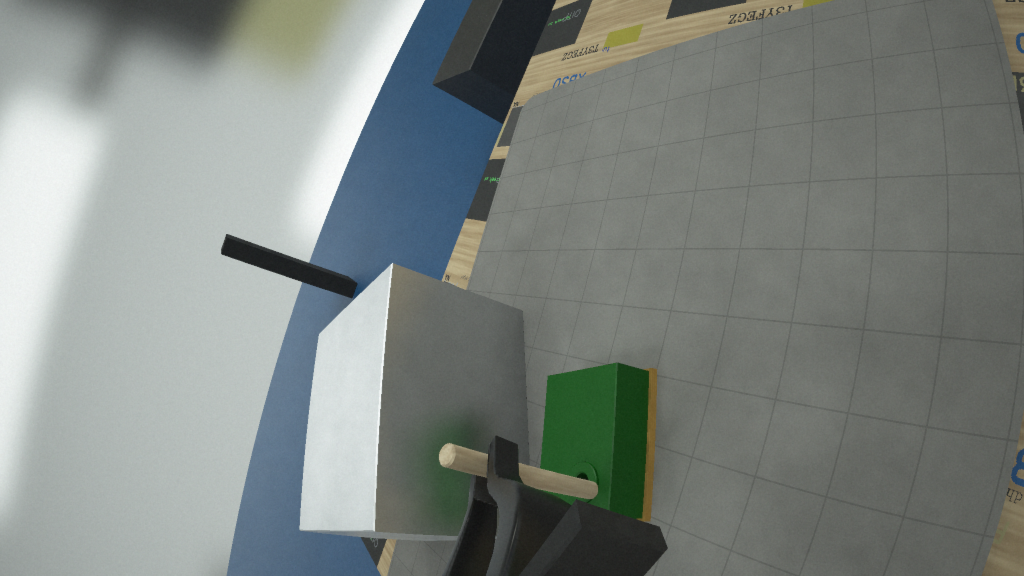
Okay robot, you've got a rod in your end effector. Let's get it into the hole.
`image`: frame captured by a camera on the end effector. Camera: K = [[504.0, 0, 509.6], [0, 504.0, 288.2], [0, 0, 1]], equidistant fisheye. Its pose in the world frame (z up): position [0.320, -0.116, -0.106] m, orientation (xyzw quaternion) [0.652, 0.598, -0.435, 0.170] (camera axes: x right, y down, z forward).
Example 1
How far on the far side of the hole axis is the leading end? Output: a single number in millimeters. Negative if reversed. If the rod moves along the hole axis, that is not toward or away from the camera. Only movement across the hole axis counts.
-10.3
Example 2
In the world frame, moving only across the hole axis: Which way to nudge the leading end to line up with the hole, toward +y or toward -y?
-y
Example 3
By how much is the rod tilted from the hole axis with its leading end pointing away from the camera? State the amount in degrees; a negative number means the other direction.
11
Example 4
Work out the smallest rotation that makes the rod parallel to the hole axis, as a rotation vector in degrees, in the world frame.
[11, 6, 0]
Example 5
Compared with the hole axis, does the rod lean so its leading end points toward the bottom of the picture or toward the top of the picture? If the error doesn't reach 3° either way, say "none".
Down
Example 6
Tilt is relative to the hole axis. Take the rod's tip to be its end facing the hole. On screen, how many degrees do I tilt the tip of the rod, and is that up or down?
6°, up
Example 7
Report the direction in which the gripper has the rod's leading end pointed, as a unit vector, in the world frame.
[0.10, -0.13, -0.99]
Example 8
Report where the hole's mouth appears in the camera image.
[580, 482]
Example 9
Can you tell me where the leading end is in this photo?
[591, 490]
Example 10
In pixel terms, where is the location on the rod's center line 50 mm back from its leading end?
[502, 469]
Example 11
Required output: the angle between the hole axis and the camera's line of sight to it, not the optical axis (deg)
47°
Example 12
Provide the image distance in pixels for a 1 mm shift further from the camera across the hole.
1.7
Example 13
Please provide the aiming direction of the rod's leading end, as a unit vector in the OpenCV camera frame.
[0.67, 0.42, 0.61]
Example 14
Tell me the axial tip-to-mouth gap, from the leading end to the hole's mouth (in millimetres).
3.7 mm
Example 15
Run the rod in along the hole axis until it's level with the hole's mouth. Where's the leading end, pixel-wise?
[598, 490]
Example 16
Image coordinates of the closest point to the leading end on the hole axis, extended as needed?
[573, 482]
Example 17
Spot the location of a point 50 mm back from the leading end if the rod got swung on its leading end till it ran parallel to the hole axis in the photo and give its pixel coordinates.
[481, 483]
